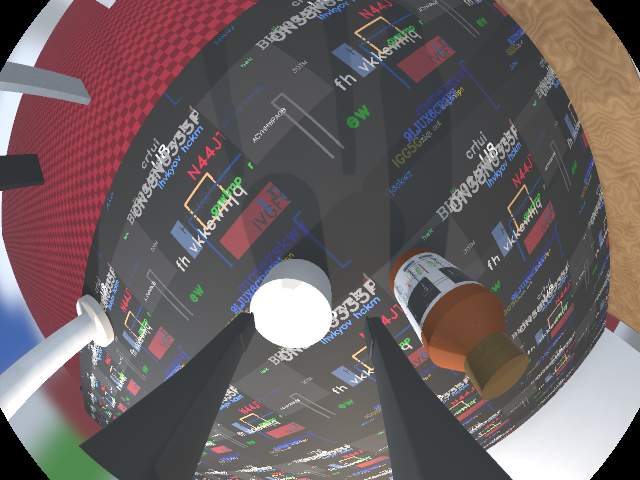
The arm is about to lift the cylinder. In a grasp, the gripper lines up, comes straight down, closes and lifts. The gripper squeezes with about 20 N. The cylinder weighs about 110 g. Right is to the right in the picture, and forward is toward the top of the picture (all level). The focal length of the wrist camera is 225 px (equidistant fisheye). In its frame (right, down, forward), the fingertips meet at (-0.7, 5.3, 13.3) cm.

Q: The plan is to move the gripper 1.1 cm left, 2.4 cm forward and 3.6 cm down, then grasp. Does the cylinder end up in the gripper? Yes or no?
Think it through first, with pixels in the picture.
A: Open fingertips: (251, 267) and (344, 270)
Their height above the table: 2.4 cm
Way in: clear.
The fingers overlap it by 1.8 cm from their tips.
They meet a corner or a slope.
That's too steep for friction to hold.
Answer: No

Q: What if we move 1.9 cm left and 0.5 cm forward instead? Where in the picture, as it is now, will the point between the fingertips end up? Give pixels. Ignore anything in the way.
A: (277, 316)

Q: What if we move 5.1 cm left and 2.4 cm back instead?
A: (239, 346)

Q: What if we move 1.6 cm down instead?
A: (310, 312)

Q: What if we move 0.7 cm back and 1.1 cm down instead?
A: (310, 325)

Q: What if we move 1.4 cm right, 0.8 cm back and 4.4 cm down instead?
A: (330, 302)

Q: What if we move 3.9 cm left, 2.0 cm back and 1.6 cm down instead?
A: (258, 331)

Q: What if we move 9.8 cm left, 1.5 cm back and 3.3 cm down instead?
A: (201, 308)
